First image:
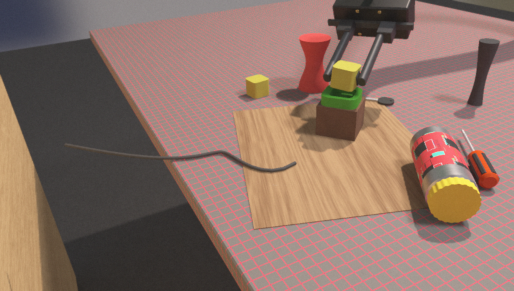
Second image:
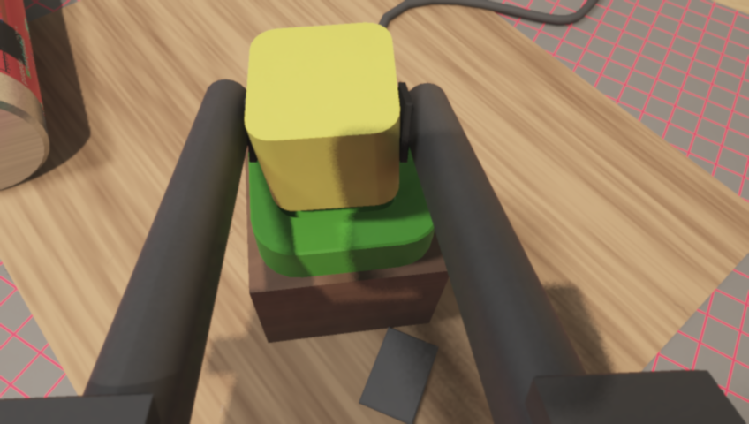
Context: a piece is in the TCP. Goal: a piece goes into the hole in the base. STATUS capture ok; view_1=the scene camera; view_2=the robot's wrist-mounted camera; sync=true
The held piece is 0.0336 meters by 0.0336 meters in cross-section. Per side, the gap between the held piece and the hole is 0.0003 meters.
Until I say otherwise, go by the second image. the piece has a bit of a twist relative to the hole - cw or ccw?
cw

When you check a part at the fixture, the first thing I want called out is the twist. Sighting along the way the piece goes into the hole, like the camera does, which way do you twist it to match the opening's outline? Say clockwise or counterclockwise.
counterclockwise

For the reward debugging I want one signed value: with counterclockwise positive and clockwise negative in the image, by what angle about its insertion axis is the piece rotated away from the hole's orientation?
-5°

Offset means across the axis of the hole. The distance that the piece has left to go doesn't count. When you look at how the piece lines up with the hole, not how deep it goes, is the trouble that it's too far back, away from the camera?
No

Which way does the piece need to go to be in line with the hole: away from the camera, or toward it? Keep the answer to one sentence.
It needs to go away from the camera.

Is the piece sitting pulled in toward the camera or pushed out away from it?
Pulled in toward the camera, 3.7 mm.

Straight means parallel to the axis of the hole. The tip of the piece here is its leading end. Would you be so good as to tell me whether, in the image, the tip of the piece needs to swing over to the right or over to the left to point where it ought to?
It needs to swing 5° over to the left.

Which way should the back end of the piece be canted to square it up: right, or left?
It should be canted right.
